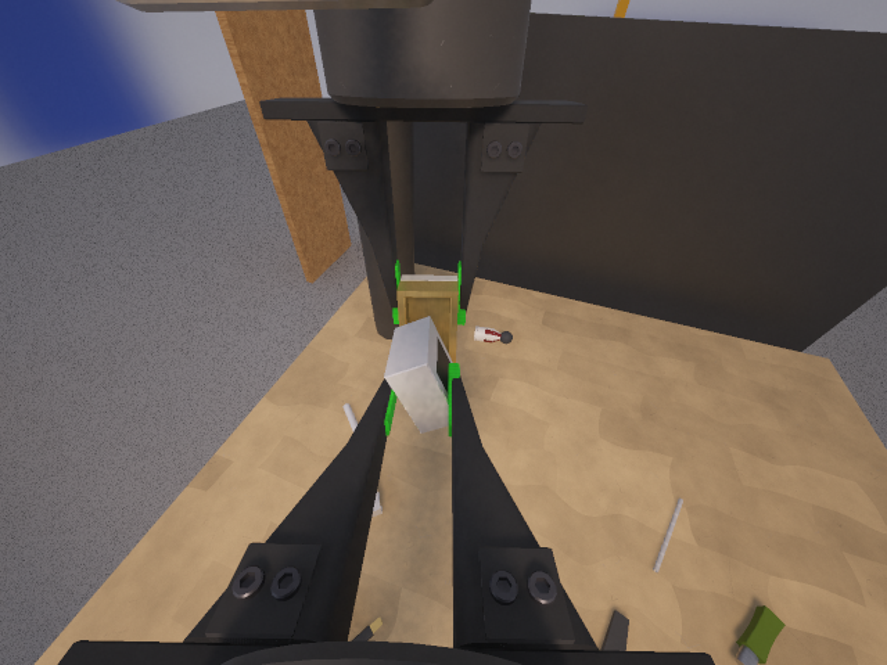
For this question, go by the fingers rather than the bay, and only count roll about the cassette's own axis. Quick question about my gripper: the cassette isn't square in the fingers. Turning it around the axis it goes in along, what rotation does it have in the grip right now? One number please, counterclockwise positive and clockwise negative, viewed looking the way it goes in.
22°
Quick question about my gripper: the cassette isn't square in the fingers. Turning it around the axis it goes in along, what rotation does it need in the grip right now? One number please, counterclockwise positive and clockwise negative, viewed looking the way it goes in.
-22°
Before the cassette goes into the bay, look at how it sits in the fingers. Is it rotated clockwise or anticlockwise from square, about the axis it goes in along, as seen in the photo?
It's rotated anticlockwise from square.
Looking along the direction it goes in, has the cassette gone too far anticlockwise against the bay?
Yes
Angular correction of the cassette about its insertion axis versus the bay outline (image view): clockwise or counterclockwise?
clockwise
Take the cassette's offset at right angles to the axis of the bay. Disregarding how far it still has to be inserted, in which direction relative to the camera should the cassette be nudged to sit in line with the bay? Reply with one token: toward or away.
toward
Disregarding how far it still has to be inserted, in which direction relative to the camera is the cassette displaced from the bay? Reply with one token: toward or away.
away
